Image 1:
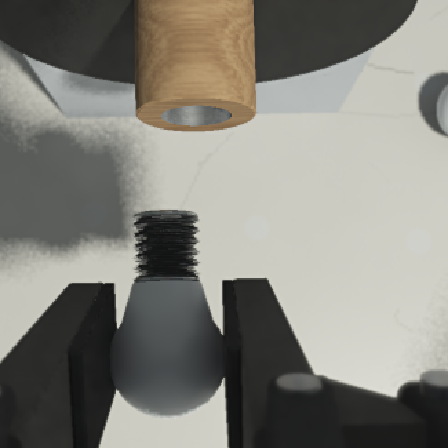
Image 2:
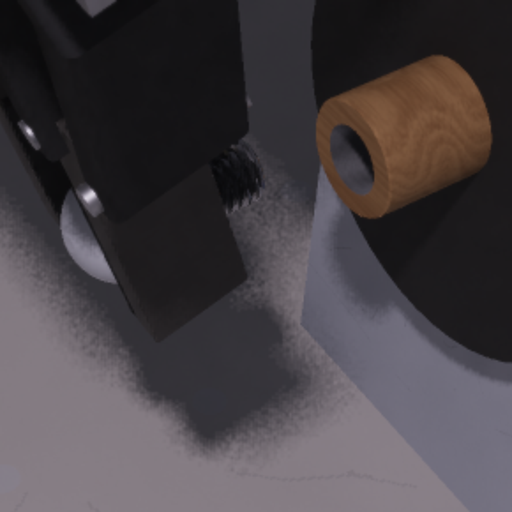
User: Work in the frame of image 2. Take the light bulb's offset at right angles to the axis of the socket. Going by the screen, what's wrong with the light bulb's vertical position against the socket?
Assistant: It's high
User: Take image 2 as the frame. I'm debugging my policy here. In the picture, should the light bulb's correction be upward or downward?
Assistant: Downward
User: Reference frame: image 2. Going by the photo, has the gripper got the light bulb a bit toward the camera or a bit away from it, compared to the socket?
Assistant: A bit away from the camera, 1.9 mm.
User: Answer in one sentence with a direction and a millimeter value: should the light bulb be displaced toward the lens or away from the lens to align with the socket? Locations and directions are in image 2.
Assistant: It should be displaced 1.9 mm toward the lens.
